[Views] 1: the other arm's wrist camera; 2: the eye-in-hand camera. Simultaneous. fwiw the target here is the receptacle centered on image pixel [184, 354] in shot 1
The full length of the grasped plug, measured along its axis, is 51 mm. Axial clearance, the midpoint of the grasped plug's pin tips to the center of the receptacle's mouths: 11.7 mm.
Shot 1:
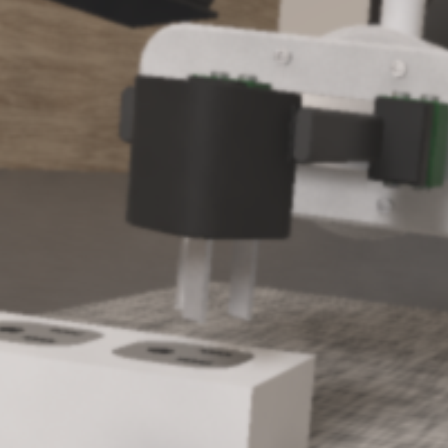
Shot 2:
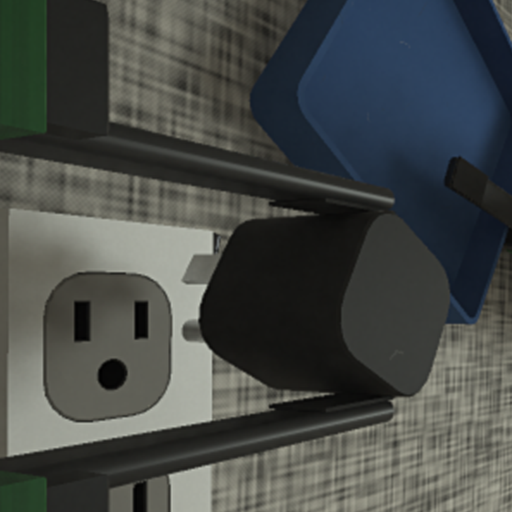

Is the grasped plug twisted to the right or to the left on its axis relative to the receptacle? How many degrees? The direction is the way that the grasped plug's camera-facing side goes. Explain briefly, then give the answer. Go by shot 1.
Across its tip, its midline runs from (176, 316) to (227, 313)
Matched to the receptacle, that would run from (189, 319) to (214, 311)
So it's rolled about 29° to the left
Answer: Left, 29°

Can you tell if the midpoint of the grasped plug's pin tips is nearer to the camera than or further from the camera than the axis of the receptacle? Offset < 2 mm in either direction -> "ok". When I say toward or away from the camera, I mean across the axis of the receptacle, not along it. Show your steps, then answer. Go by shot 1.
Shot 1: tip at (202, 315), receptacle at (184, 354)
Shot 2: tip at (201, 306), receptacle at (112, 345)
Let g be the gap along the axis, d the offset away from shot 1's camera, and s the offset to the right in shot 1
s ≈ 3.3 mm
In shot 1 it looks 8.8 mm out along the axis: 0.98 g + 0.19 d = 8.8
In shot 2 it looks 15.3 mm out along the axis: 0.58 g - 0.72 d - 0.38 s = 15.3
Solving: g = 11.6 mm, d = -13.6 mm
Answer: Nearer
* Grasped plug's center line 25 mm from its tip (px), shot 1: (211, 202)
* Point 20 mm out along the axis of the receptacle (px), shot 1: (190, 269)
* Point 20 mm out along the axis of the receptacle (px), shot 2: (182, 349)
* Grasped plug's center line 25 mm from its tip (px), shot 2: (293, 306)
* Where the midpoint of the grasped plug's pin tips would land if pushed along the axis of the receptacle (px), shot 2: (162, 305)
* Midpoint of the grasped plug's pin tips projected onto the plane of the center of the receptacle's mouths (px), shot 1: (198, 366)

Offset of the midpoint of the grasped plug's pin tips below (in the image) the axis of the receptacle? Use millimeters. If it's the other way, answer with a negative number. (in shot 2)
-8.8

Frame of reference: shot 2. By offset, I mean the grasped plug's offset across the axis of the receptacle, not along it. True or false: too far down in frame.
False
